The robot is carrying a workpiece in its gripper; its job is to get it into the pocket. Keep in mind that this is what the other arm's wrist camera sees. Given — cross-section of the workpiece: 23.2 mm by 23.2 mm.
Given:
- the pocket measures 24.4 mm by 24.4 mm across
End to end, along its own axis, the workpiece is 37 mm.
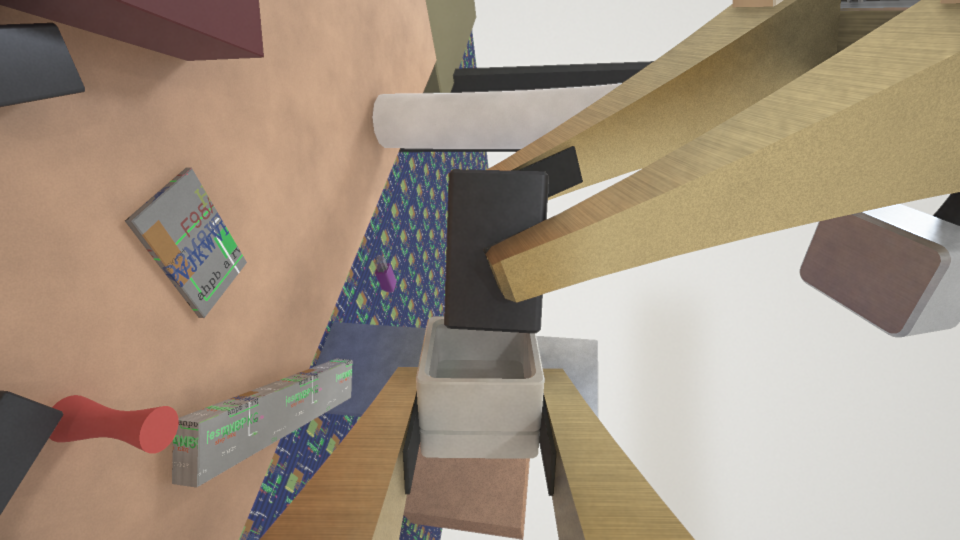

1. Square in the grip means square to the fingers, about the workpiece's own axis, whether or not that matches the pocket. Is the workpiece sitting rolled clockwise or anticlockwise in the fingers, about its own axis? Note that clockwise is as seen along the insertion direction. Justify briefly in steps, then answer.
Across its tip, its midline runs from [453, 320] to [536, 324]
Square in the fingers, that would run from [454, 323] to [532, 321]
So it's rolled about 22° clockwise
=> clockwise
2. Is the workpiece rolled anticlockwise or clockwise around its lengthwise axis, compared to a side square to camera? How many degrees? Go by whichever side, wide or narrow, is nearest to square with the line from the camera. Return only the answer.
3° clockwise
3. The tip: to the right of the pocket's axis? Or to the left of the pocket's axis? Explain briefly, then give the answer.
Tip at [494, 322], pocket at [480, 345]
Gap along the axis ≈ 4.3 mm
Pushed straight in, it lands at [494, 336]
Its miss has a component of 13.6 px to the right
Scale that way ≈ 3.85 px/mm
Offset = 13.6 / 3.85 = 3.5 mm
=> right
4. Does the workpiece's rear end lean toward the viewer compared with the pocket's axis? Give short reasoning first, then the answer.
If it were straight, the workpiece would be seen about 58° from end-on
It's seen about 79° from end-on
Its rear end leans 79 - 58 = 21° away from the viewer, so its tip points toward the viewer
=> no
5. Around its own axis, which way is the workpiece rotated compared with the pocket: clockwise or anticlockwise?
clockwise
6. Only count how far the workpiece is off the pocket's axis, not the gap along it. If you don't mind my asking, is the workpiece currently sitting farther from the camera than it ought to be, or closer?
farther
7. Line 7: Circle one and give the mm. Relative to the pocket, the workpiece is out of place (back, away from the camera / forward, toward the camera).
Back, away from the camera, 4.5 mm
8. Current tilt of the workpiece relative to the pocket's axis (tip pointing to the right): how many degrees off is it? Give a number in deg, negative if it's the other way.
-1
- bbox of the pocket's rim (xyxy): [427, 320, 532, 376]
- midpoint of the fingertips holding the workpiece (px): [474, 240]
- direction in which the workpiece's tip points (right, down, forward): [-0.04, 0.99, 0.10]
